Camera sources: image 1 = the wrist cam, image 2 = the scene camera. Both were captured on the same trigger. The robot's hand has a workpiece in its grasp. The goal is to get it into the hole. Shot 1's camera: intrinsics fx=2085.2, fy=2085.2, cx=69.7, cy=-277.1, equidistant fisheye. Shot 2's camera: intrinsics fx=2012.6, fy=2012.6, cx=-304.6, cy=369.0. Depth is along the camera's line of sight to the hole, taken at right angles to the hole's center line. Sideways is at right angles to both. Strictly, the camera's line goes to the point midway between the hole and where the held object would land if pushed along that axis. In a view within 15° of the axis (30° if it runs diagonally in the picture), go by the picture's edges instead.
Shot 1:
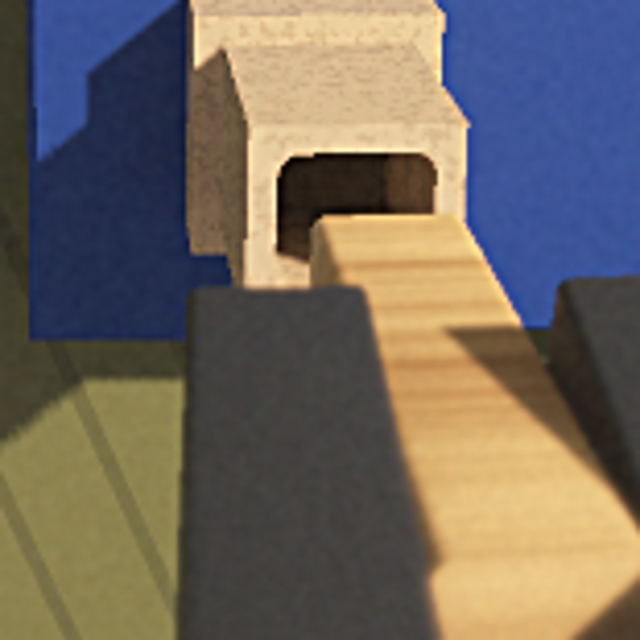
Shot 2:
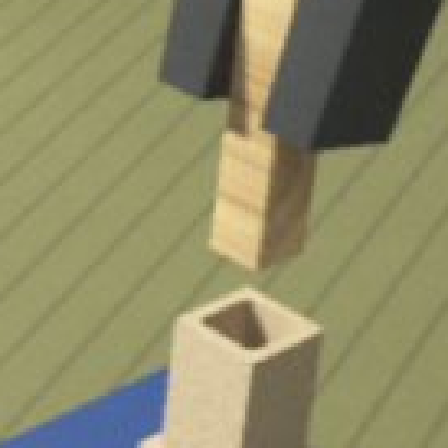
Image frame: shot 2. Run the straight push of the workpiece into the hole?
Yes. It's lined up and straight, so guide it straight in.
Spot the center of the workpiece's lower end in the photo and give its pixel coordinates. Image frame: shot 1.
(386, 287)
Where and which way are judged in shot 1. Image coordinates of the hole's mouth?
(355, 229)
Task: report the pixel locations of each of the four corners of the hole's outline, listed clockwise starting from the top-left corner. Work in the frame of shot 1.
(277, 154), (438, 151), (431, 301), (273, 305)
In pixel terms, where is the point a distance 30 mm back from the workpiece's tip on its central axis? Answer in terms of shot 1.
(492, 544)
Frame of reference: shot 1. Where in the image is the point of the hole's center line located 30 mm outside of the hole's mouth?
(442, 439)
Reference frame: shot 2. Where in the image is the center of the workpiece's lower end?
(256, 248)
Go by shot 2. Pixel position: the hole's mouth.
(249, 324)
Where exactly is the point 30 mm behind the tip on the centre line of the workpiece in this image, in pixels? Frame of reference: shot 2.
(288, 22)
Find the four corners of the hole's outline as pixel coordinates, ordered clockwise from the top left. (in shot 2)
(195, 320), (248, 296), (304, 328), (251, 353)
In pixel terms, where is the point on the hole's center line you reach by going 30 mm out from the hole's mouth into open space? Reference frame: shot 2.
(279, 109)
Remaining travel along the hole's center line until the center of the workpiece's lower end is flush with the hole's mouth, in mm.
11 mm
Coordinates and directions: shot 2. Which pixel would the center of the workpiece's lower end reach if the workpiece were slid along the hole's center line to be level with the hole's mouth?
(246, 324)
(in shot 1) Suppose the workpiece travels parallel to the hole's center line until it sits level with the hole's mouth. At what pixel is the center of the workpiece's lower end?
(358, 221)
